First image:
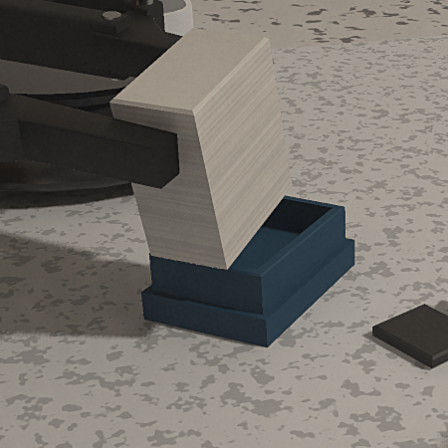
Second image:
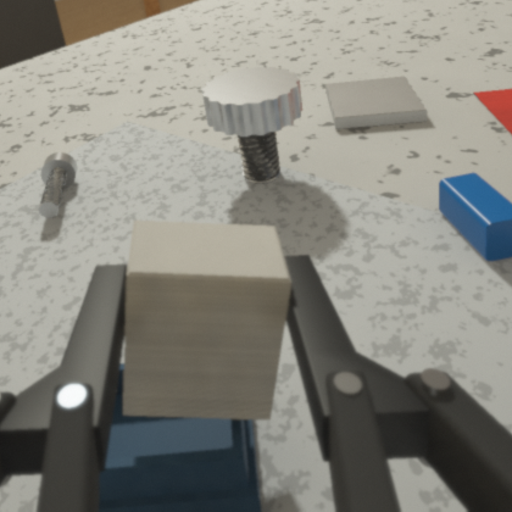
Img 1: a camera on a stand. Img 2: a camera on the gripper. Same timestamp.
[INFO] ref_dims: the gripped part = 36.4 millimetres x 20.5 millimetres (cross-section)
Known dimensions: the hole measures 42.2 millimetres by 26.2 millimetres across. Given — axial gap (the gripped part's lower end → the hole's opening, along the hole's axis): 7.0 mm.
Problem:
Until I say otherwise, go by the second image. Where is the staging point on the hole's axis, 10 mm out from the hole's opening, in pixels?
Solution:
(145, 379)

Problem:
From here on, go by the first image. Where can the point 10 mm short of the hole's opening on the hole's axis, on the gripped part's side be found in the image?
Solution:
(250, 192)

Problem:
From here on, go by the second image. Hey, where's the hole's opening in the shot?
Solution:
(152, 406)

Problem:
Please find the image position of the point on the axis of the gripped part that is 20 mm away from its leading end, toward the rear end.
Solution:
(200, 324)

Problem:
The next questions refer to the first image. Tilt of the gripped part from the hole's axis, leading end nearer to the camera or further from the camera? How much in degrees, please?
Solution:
11 deg further

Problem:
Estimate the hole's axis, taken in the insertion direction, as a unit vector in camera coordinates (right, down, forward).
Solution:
[-0.05, 0.89, 0.45]

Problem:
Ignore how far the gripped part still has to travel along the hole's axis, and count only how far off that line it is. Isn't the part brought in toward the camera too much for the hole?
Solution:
Yes

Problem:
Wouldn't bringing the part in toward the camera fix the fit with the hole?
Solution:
No

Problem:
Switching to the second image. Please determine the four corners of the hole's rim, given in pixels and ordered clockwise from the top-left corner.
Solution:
(85, 373), (227, 358), (232, 447), (65, 463)

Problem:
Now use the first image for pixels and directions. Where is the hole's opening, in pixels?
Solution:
(252, 227)

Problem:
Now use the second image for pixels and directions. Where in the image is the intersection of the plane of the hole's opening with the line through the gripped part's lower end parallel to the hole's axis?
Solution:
(199, 402)

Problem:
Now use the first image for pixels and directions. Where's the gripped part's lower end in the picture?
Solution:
(224, 221)

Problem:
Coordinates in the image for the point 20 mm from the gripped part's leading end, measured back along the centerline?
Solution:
(210, 153)

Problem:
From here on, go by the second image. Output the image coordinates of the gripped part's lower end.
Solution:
(195, 383)

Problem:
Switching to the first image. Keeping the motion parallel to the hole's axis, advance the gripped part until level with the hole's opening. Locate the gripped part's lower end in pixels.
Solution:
(226, 246)

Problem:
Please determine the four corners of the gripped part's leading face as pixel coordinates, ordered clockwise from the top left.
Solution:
(223, 178), (288, 189), (226, 269), (155, 256)

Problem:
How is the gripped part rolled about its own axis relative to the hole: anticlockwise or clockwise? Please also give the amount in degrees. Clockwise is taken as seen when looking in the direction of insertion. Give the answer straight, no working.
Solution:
2 deg anticlockwise

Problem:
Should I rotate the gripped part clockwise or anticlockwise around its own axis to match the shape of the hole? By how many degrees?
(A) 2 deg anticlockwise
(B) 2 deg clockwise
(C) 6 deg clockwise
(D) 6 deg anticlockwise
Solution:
B
